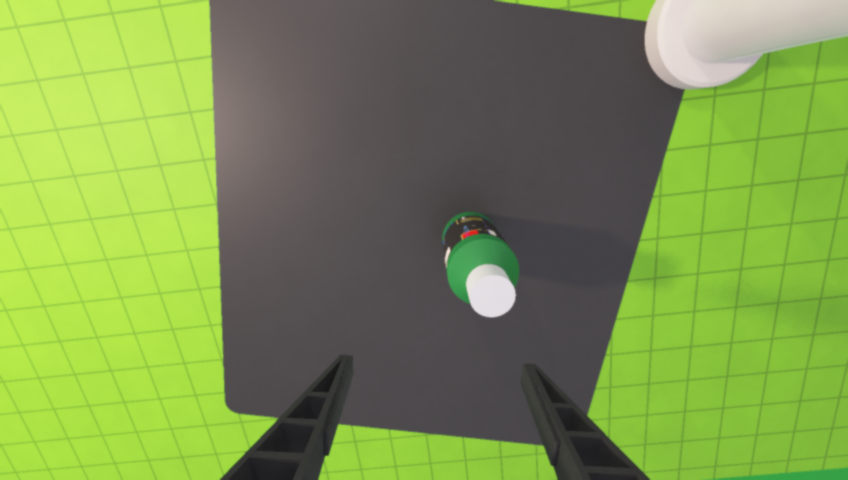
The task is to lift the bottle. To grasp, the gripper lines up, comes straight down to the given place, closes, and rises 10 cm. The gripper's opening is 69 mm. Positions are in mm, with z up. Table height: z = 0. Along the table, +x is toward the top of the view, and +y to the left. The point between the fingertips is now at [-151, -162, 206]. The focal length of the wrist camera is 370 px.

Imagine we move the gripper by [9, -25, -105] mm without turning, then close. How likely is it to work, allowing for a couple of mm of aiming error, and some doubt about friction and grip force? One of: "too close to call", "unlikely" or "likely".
unlikely

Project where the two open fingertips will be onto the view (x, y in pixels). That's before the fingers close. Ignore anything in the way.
[418, 258] and [521, 263]
